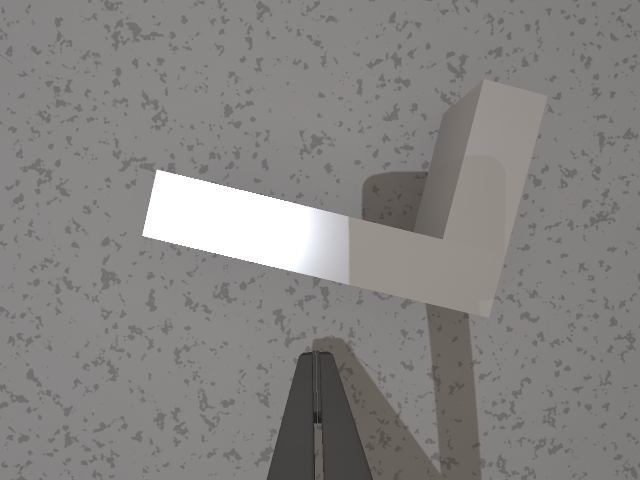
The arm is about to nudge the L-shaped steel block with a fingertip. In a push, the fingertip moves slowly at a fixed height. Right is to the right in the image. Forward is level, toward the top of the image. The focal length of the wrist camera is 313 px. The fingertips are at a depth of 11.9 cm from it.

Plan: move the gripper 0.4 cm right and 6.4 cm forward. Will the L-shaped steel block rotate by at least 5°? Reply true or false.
true
